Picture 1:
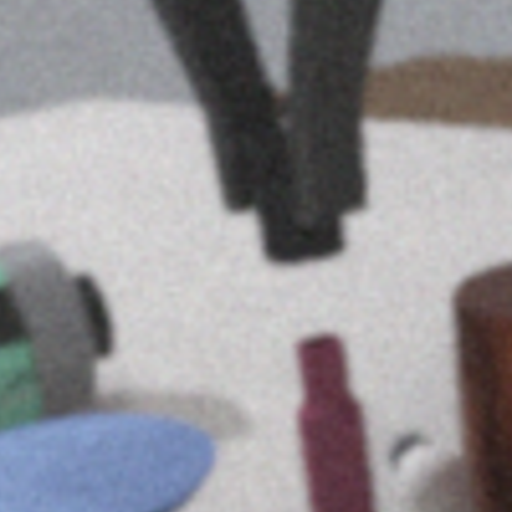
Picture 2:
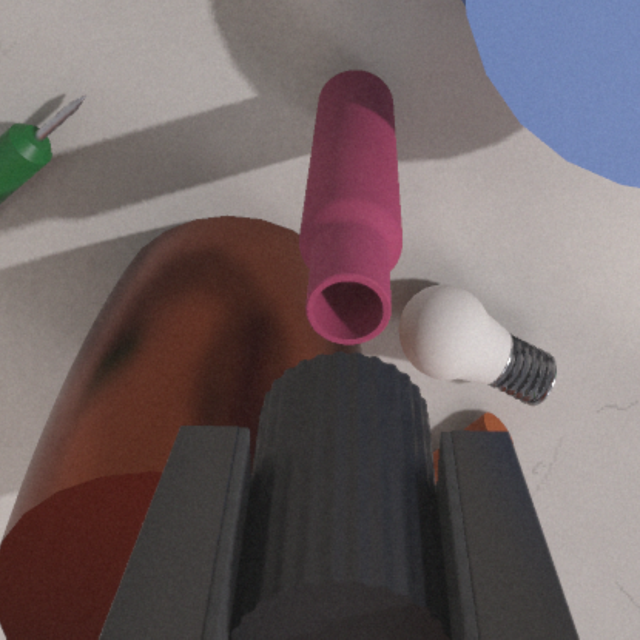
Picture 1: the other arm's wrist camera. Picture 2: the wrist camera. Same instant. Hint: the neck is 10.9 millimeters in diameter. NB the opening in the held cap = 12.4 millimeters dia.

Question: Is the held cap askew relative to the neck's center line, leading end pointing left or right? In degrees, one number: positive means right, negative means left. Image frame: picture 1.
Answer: 0
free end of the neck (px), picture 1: (319, 340)
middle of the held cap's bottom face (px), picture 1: (305, 253)
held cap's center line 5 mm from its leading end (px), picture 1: (302, 230)
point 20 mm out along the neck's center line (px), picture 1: (307, 250)
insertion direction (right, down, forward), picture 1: [0.09, 0.93, 0.36]
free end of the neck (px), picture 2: (348, 310)
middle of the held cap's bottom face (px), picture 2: (344, 419)
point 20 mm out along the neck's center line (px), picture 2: (344, 428)
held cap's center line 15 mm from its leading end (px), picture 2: (342, 543)
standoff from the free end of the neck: 19.4 mm
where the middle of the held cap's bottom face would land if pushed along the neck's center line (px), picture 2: (348, 307)
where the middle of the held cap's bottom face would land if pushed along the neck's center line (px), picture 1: (317, 341)
